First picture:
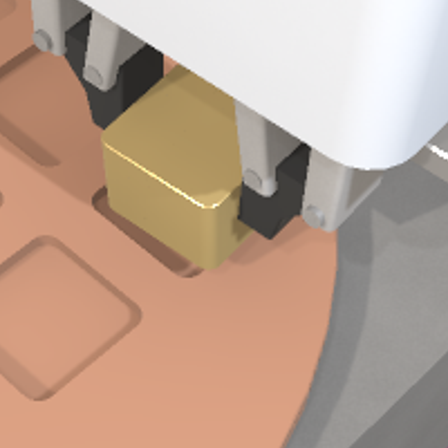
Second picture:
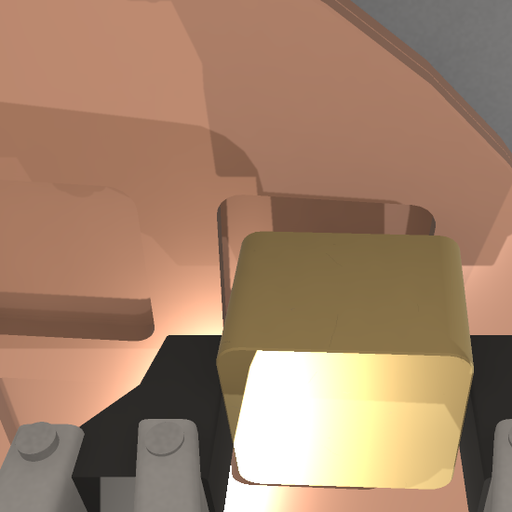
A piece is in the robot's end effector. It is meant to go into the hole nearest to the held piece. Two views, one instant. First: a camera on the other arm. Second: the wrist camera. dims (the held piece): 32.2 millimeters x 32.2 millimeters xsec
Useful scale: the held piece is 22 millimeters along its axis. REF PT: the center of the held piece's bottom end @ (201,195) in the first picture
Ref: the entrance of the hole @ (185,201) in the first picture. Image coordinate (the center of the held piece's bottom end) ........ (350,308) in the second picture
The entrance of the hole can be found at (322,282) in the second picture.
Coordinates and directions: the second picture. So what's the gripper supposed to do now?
Tilt the piece's back end 2° right and 2° closer to the camera, pivoting on its leading end. Roll it 4° clockwise, as seen from its back end. Shift the piece 0.0045 m left. Then guide it straight in.

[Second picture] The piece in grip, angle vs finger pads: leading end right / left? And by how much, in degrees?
right, 2°
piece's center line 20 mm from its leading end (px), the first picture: (200,136)
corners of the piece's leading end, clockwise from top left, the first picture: (102,203), (191,121), (298,186), (211,275)
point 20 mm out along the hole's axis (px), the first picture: (188,143)
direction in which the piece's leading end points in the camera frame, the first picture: [0.01, 0.50, 0.87]
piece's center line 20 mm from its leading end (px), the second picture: (345,413)
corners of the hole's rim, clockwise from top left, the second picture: (215,192), (439,206), (409,355), (224,345)
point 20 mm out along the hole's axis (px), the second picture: (319,375)
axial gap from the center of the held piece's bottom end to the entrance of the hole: 0.0061 m
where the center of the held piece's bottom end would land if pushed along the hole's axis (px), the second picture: (349,283)
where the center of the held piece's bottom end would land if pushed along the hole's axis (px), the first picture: (199,211)

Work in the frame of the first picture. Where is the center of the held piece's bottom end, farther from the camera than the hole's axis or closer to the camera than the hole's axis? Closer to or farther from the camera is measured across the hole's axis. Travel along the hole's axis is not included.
closer

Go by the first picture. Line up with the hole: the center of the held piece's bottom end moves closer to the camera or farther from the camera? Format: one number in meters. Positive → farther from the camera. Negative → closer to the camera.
0.0028
